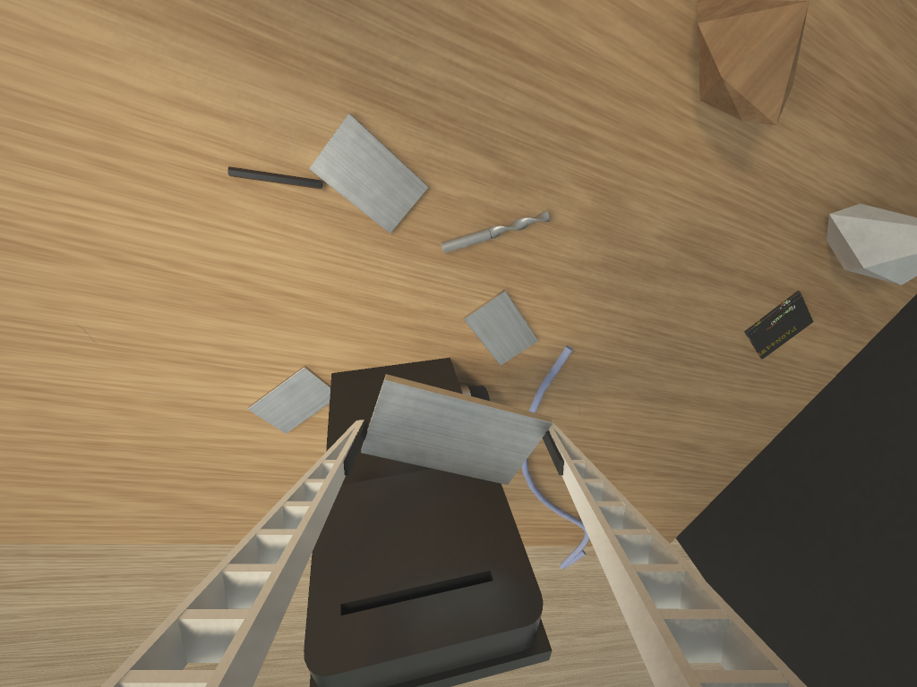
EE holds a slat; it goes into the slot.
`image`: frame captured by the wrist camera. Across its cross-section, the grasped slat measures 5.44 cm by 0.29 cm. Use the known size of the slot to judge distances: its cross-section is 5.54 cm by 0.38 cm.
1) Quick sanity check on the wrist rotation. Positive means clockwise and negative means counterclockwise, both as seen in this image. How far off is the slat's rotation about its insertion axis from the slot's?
12°
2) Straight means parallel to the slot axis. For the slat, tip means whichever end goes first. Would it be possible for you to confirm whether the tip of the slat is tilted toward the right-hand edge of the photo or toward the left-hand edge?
It is tilted toward the left-hand edge.
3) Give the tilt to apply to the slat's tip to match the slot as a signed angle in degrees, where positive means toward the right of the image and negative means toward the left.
+19°
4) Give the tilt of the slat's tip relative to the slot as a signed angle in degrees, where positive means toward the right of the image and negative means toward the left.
-19°
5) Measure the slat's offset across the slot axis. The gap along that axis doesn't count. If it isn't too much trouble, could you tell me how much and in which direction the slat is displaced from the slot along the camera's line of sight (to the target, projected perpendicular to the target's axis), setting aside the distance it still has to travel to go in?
22 mm away from the camera
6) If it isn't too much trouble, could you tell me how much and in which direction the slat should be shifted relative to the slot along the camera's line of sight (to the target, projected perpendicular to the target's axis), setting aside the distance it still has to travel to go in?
22 mm toward the camera
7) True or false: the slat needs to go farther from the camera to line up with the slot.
False
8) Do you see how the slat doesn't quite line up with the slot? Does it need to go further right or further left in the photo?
It needs to go further left.
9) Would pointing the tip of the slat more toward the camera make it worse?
No
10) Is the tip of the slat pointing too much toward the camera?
No
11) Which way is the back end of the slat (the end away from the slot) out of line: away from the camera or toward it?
Toward it
